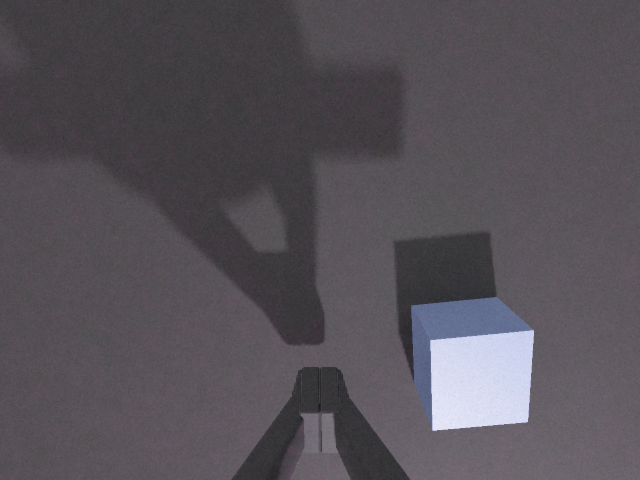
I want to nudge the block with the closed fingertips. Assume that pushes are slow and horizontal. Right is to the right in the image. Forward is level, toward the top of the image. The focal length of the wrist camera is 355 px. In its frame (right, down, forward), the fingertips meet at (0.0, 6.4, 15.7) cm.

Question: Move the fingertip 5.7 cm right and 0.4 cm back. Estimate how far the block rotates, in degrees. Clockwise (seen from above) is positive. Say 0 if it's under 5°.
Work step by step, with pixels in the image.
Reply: The push goes from (319, 384) to (447, 391).
In the image, it goes mostly right.
The center of mass is at (466, 360). Projected to the push's height, it's at (469, 365).
The push's line passes below the center of mass.
Pushing right, below the center of mass, turns it counterclockwise.
Answer: -25

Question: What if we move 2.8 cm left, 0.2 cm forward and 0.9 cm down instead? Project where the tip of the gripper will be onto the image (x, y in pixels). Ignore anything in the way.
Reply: (259, 368)

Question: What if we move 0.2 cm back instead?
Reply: (319, 388)

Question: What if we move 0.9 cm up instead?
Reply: (319, 398)
